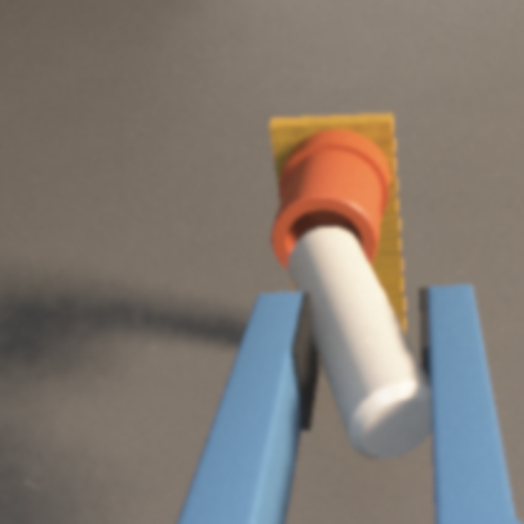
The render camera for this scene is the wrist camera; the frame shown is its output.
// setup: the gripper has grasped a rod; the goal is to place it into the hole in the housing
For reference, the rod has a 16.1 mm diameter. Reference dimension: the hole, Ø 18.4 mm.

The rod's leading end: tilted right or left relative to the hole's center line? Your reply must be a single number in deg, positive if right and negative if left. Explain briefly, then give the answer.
Leading end at [322, 255]
50 mm back along its center line: [393, 416]
If it were straight, that would be at [289, 430]
The difference has a component of 99.6 px right
At about 6.08 px/mm, that's 99.6 / 6.08 = 16.4 mm
Its back end leans asin(16.4 / 50) = 19° that way, so its leading end points left
=> -19
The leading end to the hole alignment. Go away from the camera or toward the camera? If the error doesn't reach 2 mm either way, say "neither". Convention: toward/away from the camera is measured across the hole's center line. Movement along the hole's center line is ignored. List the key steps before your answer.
Leading end at [322, 255], hole at [324, 242]
Gap along the axis ≈ 13.5 mm
Pushed straight in, it lands at [328, 223]
Its miss has a component of 19.4 px toward the camera
Scale that way ≈ 3.53 px/mm
Offset = 19.4 / 3.53 = 5.5 mm
=> away
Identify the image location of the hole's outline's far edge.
[318, 272]
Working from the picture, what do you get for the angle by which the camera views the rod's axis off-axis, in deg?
36 degrees
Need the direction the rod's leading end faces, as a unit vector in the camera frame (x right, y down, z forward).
[-0.35, -0.41, 0.84]
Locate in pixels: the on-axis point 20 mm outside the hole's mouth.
[314, 293]
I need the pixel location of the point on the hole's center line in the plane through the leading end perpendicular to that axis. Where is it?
[318, 275]
